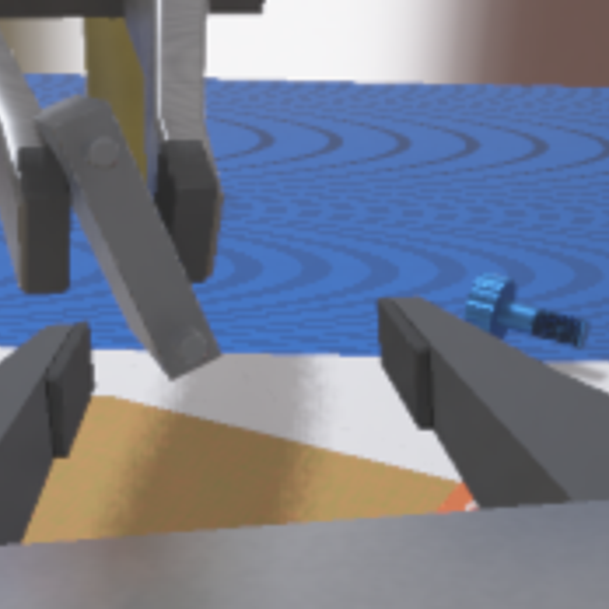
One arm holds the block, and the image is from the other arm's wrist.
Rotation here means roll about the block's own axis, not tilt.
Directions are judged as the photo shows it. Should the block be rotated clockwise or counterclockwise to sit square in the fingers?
clockwise
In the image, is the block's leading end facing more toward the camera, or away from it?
toward
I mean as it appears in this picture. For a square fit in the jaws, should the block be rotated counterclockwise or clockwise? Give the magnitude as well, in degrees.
clockwise, 22 degrees
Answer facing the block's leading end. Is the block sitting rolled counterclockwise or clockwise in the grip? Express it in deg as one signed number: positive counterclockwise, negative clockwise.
22
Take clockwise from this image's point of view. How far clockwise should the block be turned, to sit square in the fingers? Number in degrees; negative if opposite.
22
